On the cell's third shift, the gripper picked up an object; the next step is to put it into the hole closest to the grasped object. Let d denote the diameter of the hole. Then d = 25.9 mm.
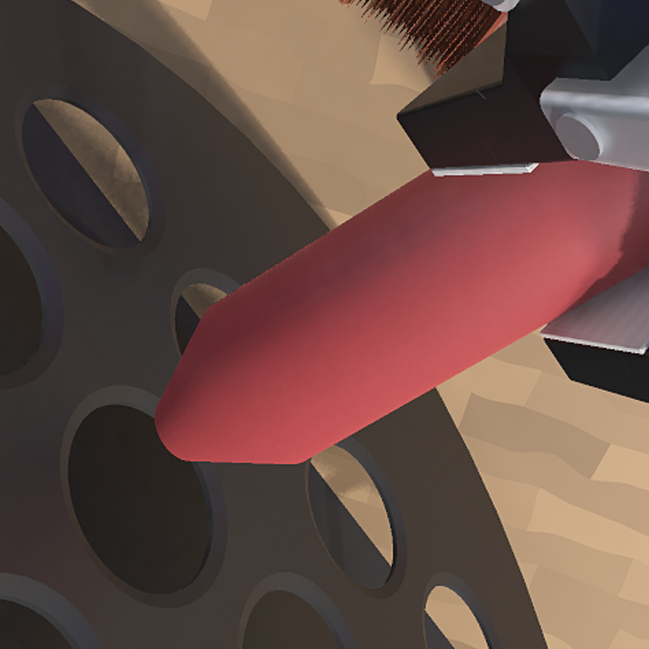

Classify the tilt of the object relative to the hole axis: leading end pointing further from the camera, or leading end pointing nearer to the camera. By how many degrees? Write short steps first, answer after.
If it were straight, the object would be seen about 55° from end-on
It's seen about 55° from end-on
Its rear end leans 55 - 55 = 0°
Final answer: 0°

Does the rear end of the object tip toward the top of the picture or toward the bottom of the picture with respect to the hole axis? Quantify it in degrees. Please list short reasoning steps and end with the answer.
Leading end at (179, 429)
50 mm back along its center line: (502, 237)
If it were straight, that would be at (514, 257)
The difference has a component of 23.5 px toward the top of the picture
At about 8.48 px/mm, that's 23.5 / 8.48 = 2.8 mm
Its rear end leans asin(2.8 / 50) = 3° that way, so its leading end points toward the bottom of the picture
Final answer: 3° up

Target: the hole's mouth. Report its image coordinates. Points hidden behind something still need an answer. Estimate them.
(150, 492)

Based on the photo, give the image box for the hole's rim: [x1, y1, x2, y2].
[73, 399, 217, 591]

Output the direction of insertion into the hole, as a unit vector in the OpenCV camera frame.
[-0.86, 0.45, 0.22]

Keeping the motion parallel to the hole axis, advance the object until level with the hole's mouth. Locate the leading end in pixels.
(133, 453)

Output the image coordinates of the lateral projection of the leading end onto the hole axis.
(198, 468)
